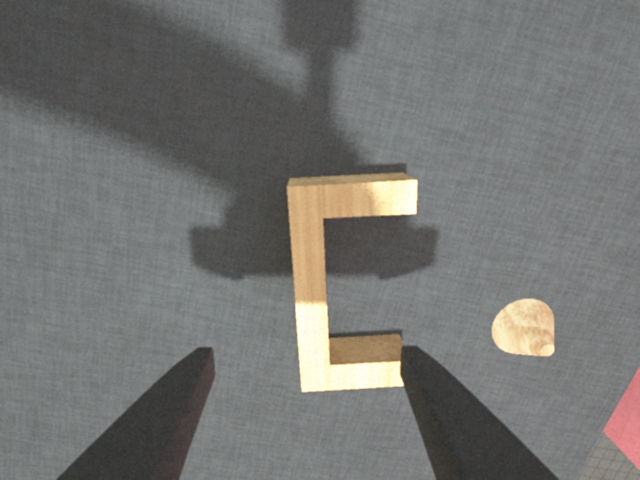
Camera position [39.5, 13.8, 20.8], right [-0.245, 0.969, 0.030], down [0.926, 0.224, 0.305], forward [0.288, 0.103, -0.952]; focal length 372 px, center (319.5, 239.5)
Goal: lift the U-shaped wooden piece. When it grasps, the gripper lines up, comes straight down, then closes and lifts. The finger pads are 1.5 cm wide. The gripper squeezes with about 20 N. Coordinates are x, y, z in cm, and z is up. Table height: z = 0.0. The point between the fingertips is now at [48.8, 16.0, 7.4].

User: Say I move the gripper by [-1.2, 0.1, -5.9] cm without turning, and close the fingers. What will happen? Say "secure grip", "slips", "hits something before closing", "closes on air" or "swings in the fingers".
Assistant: secure grip
